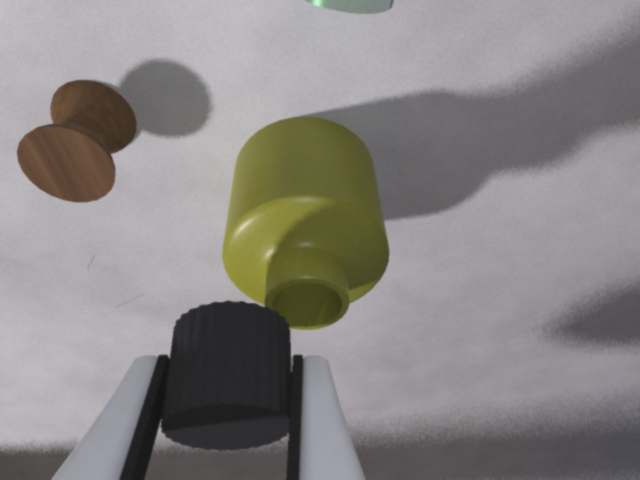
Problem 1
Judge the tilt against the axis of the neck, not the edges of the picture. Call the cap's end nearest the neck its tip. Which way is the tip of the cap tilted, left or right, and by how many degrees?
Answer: Left, 3 degrees

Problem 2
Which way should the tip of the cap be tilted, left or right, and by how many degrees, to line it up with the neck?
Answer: Right, 3 degrees

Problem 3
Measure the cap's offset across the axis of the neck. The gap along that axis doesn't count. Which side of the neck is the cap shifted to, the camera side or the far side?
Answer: The camera side, 1.4 mm.

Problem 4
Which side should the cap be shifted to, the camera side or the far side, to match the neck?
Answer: The far side, 1.4 mm.

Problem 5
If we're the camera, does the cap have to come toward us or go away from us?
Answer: away from us

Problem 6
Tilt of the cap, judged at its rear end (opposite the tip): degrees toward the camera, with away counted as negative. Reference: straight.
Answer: -6°

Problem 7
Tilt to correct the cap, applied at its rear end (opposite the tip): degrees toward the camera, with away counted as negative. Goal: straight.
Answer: 6°

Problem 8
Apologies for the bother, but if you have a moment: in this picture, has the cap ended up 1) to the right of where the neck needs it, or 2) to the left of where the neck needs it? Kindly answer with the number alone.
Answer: 2
